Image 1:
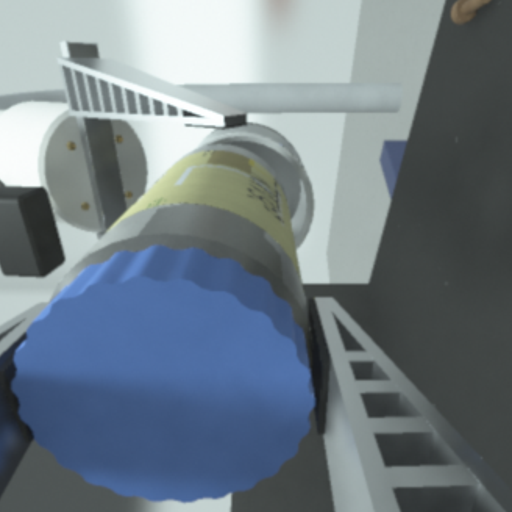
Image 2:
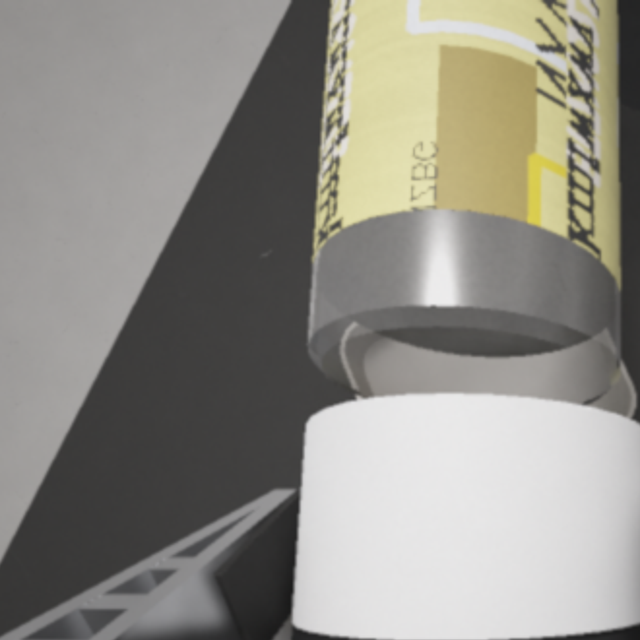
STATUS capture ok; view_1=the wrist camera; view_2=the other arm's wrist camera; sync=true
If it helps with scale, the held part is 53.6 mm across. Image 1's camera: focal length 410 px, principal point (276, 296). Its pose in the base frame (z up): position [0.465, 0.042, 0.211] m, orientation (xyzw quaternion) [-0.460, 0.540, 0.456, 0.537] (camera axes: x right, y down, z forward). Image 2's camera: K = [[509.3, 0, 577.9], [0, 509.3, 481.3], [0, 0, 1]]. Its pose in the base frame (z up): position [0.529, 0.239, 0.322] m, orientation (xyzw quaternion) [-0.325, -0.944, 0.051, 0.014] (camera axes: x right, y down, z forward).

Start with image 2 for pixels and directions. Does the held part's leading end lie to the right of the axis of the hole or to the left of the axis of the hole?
Left
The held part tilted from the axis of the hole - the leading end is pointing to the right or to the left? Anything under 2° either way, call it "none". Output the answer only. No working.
none
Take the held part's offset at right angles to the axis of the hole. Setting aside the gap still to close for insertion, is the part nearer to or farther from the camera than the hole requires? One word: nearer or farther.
nearer
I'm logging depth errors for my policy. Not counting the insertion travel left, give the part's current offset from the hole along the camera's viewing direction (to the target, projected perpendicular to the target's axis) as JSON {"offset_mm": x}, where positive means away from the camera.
{"offset_mm": -7}
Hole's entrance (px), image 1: (243, 208)
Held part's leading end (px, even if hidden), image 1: (224, 211)
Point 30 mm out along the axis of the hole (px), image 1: (240, 231)
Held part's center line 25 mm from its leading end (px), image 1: (218, 231)
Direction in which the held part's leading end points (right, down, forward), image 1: [-0.03, -0.48, 0.88]
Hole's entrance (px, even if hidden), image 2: (489, 441)
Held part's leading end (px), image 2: (473, 384)
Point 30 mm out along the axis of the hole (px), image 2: (492, 296)
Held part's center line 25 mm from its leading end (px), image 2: (477, 256)
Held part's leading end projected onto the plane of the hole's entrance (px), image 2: (472, 432)
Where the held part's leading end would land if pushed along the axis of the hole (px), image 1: (225, 205)
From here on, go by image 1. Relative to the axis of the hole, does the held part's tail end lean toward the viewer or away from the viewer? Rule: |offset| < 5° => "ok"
ok
